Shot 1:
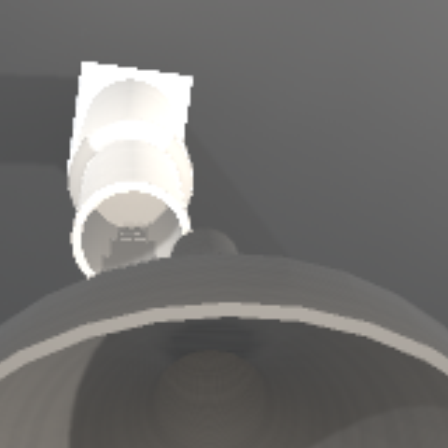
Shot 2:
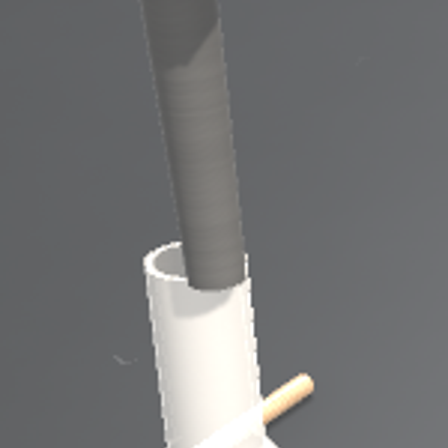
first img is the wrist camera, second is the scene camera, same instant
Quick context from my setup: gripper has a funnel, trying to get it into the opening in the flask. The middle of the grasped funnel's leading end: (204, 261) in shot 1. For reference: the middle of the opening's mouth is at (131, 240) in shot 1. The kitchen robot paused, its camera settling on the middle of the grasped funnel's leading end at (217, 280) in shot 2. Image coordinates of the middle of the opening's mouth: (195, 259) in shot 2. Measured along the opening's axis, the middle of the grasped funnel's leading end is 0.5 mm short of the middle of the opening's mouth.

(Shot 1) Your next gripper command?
Tilt the funnel's back end 3.5 degrees to the right, pivoting on its tip. Shift the funnel 9.9 mm to the left and 4.7 mm toward the viewer. Then slide it straight in.

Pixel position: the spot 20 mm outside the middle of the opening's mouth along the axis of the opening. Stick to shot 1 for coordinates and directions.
(132, 282)

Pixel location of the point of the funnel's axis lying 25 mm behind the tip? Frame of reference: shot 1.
(206, 317)

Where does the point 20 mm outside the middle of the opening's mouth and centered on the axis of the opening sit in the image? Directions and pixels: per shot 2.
(183, 151)

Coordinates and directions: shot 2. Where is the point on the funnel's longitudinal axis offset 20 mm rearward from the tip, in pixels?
(202, 168)

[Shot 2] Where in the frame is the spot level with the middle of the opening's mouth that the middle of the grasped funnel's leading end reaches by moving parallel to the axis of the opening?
(217, 282)

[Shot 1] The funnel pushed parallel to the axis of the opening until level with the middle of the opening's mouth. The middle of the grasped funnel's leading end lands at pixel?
(204, 260)
